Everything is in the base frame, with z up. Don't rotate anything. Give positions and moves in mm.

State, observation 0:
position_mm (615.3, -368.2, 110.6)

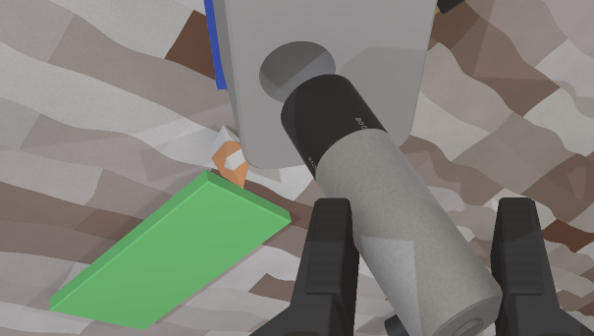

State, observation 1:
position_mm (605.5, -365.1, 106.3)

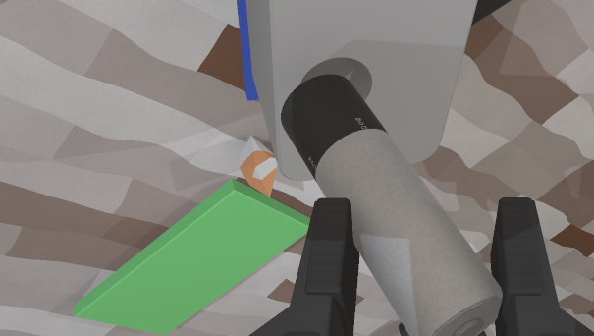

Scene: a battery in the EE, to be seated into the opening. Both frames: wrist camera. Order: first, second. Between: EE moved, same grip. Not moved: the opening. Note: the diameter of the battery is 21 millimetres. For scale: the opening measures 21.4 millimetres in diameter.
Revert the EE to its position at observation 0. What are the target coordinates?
(615.3, -368.2, 110.6)
